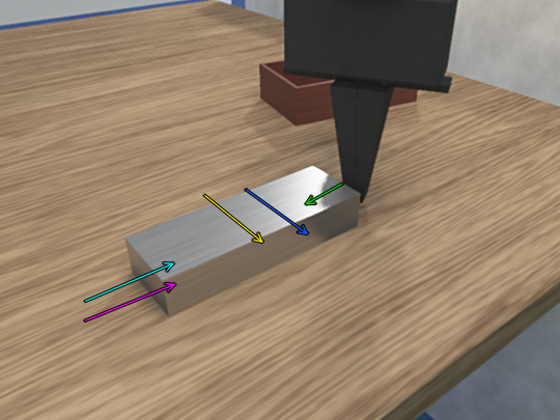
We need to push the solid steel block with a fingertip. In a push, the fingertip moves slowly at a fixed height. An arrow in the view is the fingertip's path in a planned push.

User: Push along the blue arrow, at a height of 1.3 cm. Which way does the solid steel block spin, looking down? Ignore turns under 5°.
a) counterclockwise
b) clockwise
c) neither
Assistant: b
